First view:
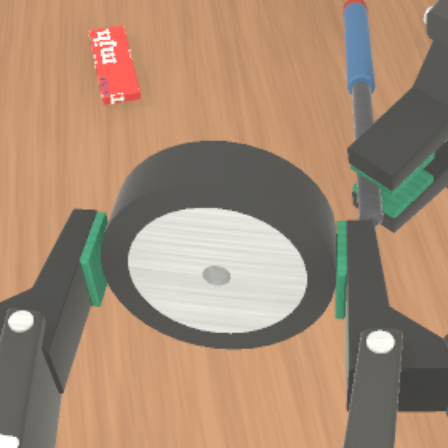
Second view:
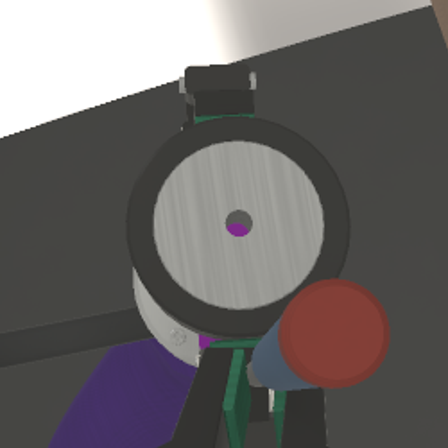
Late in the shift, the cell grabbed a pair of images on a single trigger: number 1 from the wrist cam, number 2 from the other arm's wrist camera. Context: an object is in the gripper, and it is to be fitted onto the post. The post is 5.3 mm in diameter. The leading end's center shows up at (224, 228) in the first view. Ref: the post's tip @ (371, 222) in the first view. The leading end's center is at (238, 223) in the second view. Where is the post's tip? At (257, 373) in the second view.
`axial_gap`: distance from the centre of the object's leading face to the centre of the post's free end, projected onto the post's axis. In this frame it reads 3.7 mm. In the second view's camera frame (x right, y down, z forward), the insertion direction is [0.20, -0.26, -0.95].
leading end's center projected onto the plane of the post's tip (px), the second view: (239, 219)
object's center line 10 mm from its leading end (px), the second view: (237, 232)
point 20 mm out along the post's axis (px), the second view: (252, 376)
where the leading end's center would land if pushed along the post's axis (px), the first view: (226, 217)
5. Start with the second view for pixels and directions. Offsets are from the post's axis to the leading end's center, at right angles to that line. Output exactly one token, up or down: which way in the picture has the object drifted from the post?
up
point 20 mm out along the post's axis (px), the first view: (376, 290)
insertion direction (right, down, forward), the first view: [-0.01, -0.51, 0.86]
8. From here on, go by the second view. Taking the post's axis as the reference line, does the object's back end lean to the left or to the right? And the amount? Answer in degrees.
0.2° left
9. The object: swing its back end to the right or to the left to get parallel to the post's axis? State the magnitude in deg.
0.2° right
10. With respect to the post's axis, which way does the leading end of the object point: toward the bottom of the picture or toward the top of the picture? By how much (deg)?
0.7° down
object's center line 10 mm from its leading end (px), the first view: (218, 261)
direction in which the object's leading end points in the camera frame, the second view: [0.20, -0.25, -0.95]
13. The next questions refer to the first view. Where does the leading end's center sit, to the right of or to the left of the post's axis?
left
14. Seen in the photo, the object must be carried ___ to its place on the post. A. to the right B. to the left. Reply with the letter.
A
